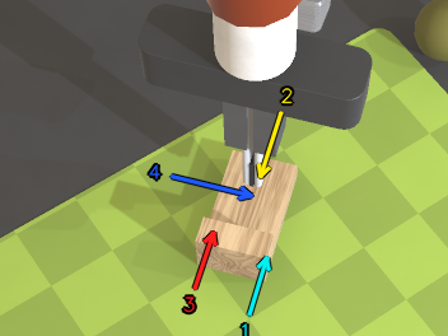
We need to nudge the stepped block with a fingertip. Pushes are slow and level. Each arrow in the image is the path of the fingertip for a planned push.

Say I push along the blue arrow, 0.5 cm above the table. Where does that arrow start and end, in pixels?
From (172, 176) to (250, 195)

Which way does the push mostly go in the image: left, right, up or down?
right

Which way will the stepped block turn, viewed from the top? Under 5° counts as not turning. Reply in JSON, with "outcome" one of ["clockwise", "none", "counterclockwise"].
{"outcome": "clockwise"}
